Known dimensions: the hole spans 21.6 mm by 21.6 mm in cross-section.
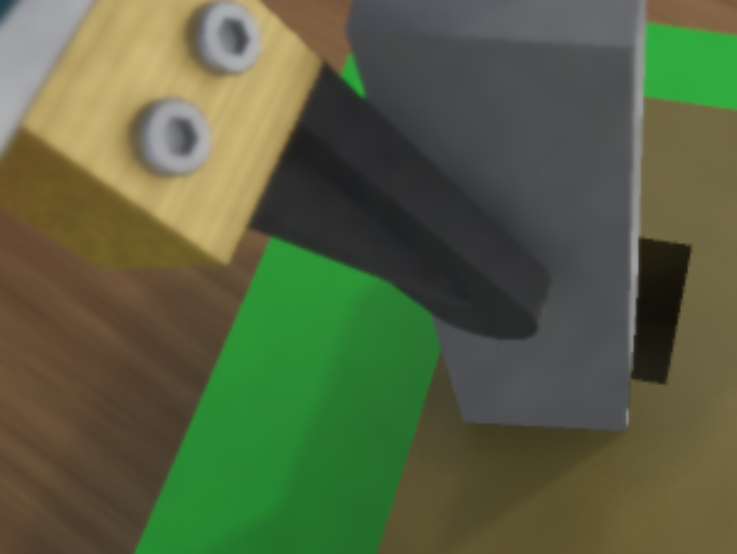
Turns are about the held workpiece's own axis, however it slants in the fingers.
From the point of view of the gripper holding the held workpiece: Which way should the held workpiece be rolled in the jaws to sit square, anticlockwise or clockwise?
Clockwise
